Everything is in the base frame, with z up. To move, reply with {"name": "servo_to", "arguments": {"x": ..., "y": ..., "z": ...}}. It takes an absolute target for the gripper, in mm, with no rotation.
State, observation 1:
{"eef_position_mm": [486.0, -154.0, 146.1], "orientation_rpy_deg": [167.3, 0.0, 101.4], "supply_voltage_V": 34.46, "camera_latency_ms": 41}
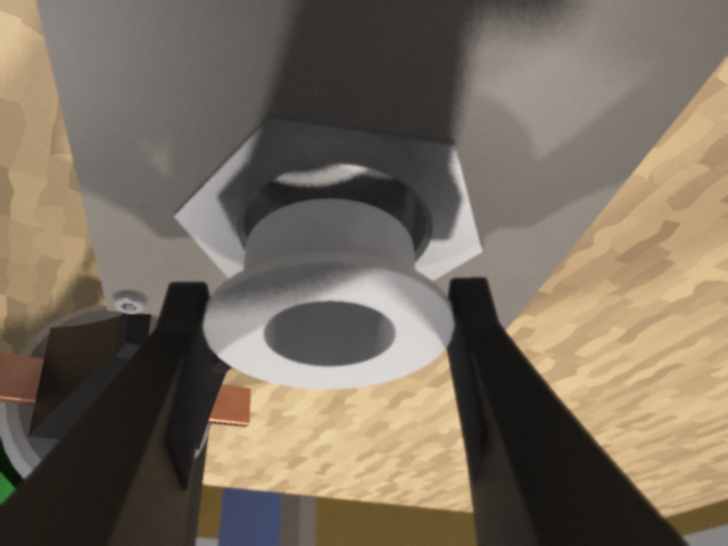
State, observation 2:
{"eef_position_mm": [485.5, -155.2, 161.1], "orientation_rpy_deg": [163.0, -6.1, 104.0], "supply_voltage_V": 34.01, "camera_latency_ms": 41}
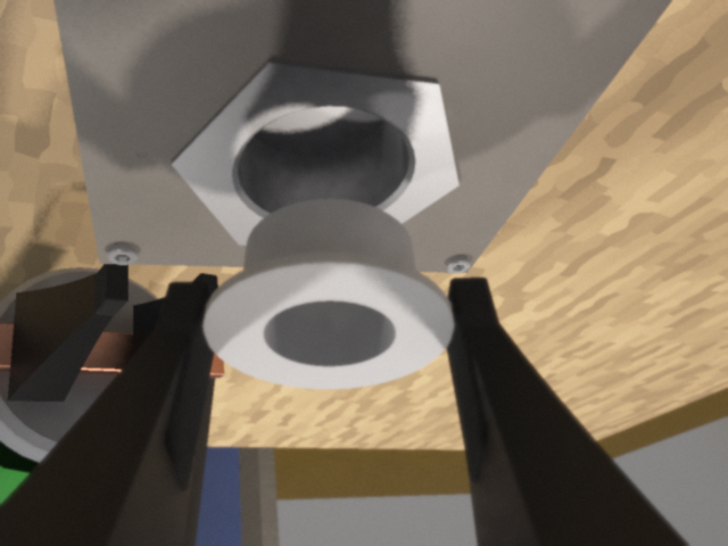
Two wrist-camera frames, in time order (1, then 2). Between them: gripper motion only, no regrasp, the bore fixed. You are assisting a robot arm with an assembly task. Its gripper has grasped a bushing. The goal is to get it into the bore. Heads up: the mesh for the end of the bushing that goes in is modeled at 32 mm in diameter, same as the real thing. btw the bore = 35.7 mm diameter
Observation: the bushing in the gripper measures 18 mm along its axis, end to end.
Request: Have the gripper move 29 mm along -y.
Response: {"name": "servo_to", "arguments": {"x": 485.5, "y": -184.2, "z": 161.1}}

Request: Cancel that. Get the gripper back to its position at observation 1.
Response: {"name": "servo_to", "arguments": {"x": 486.0, "y": -154.0, "z": 146.1}}
